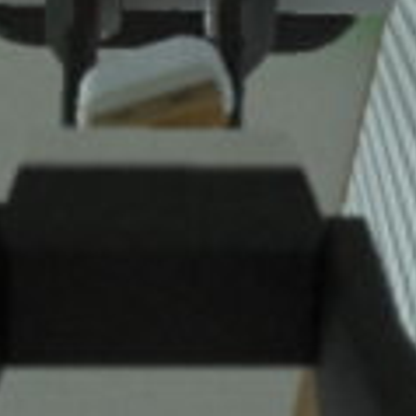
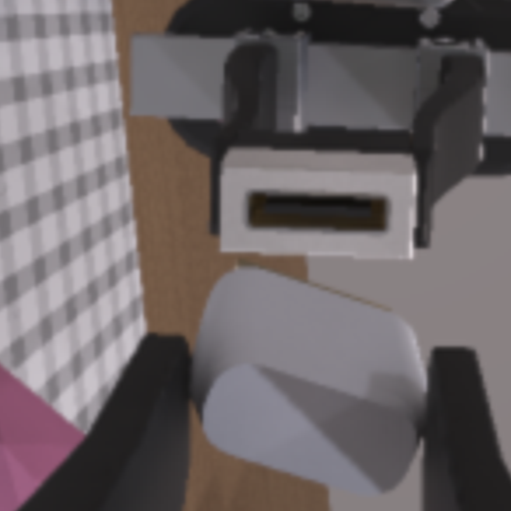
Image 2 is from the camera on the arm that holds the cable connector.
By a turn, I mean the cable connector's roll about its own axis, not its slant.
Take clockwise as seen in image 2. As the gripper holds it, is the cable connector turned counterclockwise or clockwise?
clockwise
